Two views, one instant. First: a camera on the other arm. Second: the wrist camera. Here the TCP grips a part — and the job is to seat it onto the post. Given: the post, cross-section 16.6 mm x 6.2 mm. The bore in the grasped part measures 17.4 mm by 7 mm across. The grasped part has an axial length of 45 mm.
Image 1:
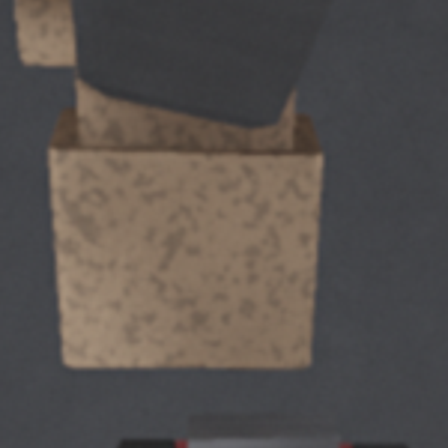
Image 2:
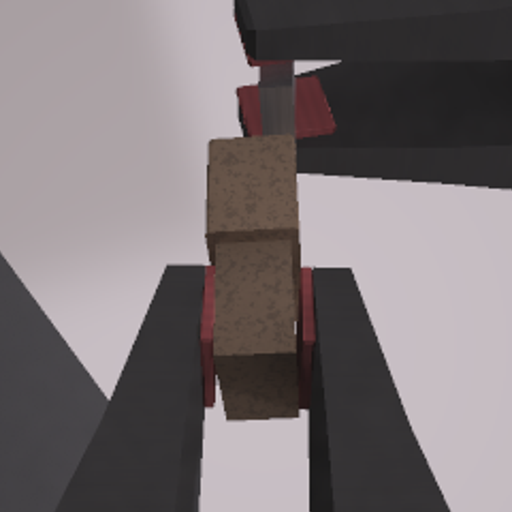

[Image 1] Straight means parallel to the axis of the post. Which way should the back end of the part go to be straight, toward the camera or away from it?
Away from the camera, by 2°.
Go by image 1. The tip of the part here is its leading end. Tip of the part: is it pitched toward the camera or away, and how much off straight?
Away, 2°
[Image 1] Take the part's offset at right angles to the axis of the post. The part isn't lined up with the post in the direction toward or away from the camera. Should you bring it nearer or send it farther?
Nearer
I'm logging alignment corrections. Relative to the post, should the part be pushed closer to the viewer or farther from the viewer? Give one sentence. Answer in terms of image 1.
It should be pushed closer to the viewer.
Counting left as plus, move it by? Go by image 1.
-8.2 mm
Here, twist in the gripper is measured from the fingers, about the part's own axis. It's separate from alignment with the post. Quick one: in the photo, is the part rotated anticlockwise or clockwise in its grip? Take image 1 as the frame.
It's rotated anticlockwise in its grip.
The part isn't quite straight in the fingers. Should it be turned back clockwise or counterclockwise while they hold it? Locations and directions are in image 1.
It should be turned back clockwise, 5 degrees.
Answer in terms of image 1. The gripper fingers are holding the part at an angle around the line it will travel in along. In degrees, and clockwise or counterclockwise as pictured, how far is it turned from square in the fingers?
5 degrees, counterclockwise
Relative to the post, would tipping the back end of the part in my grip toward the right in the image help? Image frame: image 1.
No
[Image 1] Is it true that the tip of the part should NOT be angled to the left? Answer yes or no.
yes
